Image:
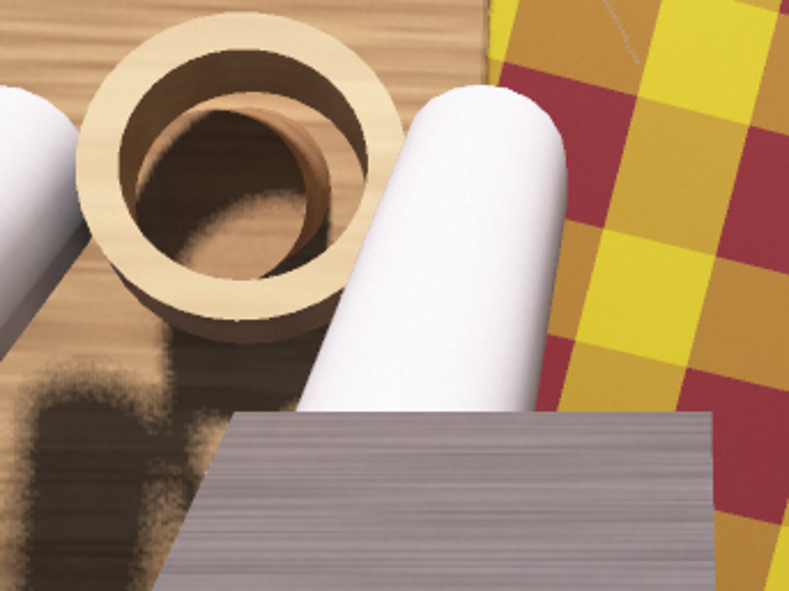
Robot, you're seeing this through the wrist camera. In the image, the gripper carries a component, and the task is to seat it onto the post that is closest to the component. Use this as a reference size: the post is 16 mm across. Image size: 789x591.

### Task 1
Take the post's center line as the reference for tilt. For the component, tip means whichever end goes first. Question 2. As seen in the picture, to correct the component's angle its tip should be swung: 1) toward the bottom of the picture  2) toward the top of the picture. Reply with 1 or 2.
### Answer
2

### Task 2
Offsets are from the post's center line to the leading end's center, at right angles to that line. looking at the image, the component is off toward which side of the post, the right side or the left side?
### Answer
the right side

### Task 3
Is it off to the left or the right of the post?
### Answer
right

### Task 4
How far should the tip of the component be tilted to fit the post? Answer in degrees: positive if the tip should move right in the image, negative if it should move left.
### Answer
+6°

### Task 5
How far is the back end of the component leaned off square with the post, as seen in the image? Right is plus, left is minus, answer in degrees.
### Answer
6°

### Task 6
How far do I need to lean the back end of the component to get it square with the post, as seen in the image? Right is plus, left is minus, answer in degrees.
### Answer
-6°
